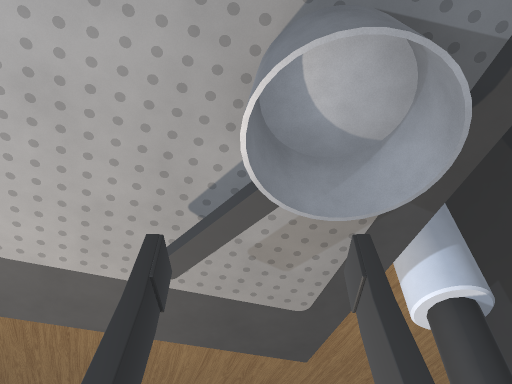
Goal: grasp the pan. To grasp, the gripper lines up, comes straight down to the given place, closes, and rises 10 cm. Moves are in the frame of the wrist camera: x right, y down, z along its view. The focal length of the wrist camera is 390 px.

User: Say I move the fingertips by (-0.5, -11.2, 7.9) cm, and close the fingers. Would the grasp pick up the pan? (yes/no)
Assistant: no

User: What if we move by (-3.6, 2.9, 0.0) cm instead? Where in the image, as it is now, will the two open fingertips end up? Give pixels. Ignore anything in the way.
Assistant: (67, 334) and (246, 334)

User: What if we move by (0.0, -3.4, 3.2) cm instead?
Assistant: (185, 165) and (331, 165)
